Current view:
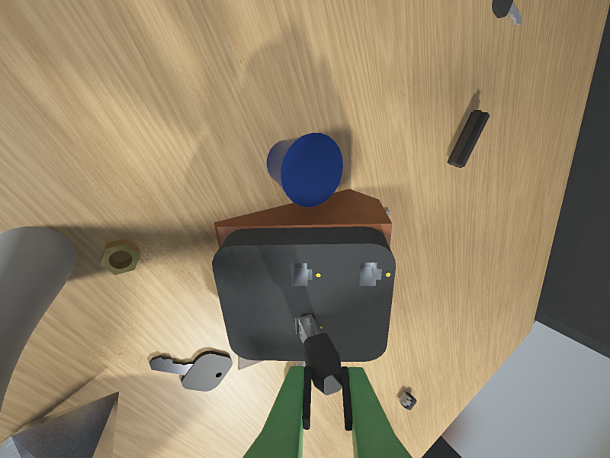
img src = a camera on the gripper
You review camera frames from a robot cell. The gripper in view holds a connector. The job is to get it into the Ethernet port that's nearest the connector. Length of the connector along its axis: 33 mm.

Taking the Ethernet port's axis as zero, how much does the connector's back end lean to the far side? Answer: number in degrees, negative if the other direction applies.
-3
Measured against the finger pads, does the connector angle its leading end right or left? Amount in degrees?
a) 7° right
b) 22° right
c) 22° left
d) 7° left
c
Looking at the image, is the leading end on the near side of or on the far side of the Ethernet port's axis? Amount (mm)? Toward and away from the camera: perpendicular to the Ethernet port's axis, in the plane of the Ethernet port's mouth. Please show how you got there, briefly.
Leading end at (305, 324), Ethernet port at (302, 327)
Gap along the axis ≈ 2.1 mm
Pushed straight in, it lands at (305, 321)
Its miss has a component of 5.7 px to the near side
Scale that way ≈ 1.51 px/mm
Offset = 5.7 / 1.51 = 3.8 mm
=> near side, 3.8 mm
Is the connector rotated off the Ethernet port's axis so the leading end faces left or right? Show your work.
Leading end at (305, 324)
30 mm back along its center line: (329, 376)
If it were straight, that would be at (301, 381)
The difference has a component of 28.2 px right
At about 2.55 px/mm, that's 28.2 / 2.55 = 11.1 mm
Its back end leans asin(11.1 / 30) = 22° that way, so its leading end points left
=> left
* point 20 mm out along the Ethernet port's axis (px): (299, 361)
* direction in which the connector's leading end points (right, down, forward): [-0.32, -0.39, 0.86]
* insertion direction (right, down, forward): [0.05, -0.43, 0.90]
